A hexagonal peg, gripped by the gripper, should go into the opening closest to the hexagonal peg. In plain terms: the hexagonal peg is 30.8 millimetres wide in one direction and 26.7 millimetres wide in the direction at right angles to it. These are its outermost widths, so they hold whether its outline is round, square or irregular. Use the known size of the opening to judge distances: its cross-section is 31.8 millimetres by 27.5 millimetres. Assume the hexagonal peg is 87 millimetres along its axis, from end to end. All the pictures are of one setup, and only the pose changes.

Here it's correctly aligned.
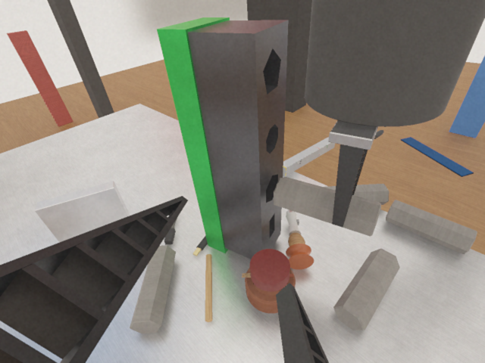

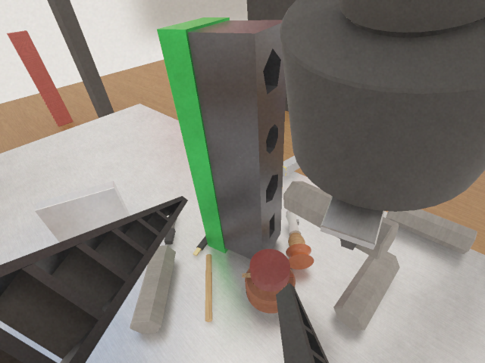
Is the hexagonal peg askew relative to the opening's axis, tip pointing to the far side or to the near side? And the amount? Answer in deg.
16.2 degrees to the far side
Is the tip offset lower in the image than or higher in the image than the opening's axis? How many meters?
0.0004 m higher
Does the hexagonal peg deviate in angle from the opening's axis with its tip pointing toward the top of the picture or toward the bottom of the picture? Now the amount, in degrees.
8.7 degrees up
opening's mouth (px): (272, 188)
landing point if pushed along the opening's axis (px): (271, 187)
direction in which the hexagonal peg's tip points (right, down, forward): [-0.66, -0.36, 0.66]

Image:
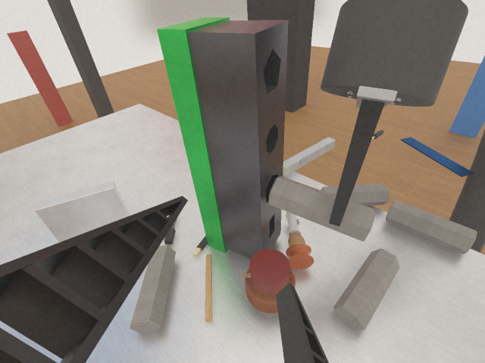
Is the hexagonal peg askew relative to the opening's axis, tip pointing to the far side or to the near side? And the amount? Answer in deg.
7.1 degrees to the near side
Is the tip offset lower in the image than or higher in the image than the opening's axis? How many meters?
0.0007 m lower
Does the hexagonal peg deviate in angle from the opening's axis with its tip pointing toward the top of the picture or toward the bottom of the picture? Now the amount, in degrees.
3.8 degrees up
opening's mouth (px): (272, 188)
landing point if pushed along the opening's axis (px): (269, 188)
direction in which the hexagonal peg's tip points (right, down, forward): [-0.89, -0.34, 0.31]

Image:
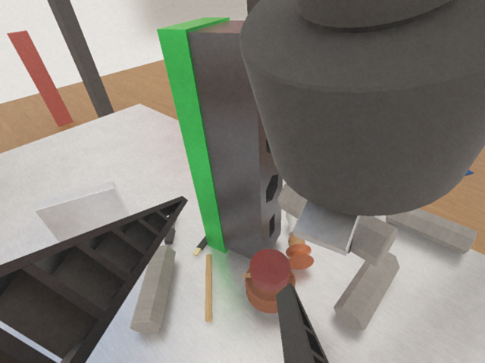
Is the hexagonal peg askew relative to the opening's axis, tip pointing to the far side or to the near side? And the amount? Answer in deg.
13.8 degrees to the far side
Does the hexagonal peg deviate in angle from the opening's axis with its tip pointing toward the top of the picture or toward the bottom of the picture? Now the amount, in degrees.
11.0 degrees up
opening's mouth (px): (272, 188)
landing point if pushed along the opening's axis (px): (266, 186)
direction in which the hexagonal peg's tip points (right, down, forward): [-0.67, -0.41, 0.62]

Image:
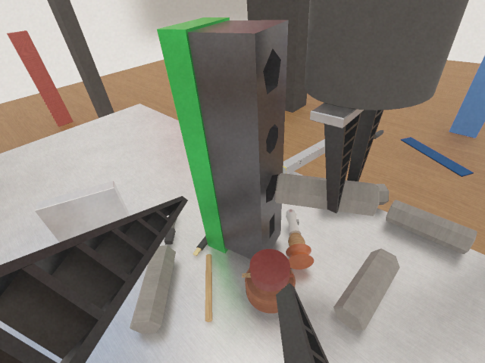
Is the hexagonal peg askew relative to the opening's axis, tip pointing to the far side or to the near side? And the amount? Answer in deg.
12.5 degrees to the near side
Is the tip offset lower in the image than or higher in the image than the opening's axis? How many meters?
0.0021 m higher
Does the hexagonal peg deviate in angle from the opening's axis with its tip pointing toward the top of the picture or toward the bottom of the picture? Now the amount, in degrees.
9.5 degrees down
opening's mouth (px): (272, 188)
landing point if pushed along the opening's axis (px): (272, 186)
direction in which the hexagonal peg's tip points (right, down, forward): [-0.97, -0.12, 0.22]

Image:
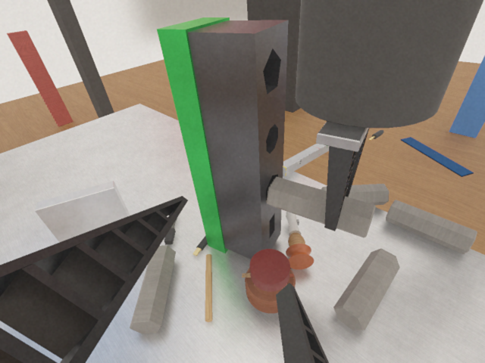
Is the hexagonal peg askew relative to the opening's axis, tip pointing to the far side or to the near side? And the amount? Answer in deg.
0.6 degrees to the far side
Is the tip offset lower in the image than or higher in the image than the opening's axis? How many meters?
0.0027 m lower
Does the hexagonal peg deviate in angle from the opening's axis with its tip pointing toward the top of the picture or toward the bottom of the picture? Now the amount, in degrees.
0.6 degrees up
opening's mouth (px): (272, 188)
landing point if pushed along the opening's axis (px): (269, 190)
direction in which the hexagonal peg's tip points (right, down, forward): [-0.86, -0.27, 0.44]
